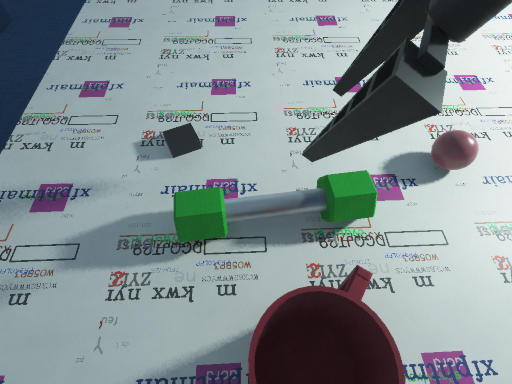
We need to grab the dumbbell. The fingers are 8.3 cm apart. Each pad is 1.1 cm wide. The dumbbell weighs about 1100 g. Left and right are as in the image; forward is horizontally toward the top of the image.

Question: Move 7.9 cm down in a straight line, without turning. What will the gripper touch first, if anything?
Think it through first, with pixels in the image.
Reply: Path of the gripper's tip: [323, 121] to [309, 175]
Height above the table: 9.9 cm to 2.1 cm
After 6.2 cm, a finger hits the dumbbell at [302, 199].
Answer: The dumbbell
